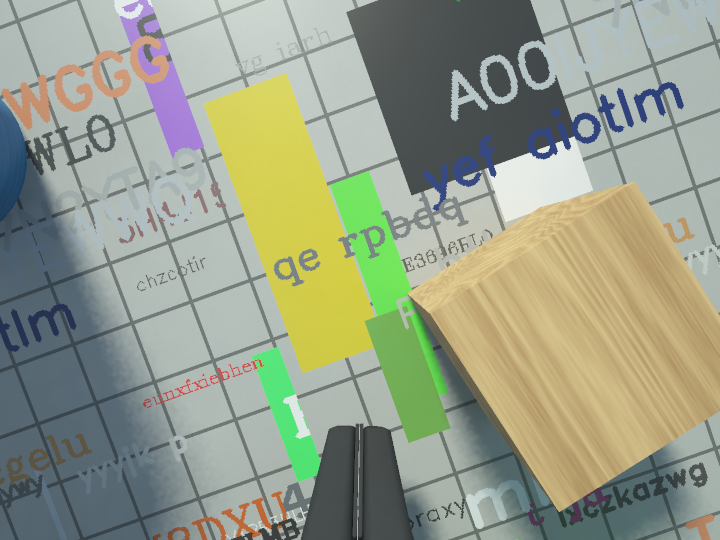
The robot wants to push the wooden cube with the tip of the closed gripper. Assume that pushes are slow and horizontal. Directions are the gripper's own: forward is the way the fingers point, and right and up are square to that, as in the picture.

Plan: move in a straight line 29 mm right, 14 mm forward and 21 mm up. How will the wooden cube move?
It slides, and turns clockwise by about 10° (seen from above).
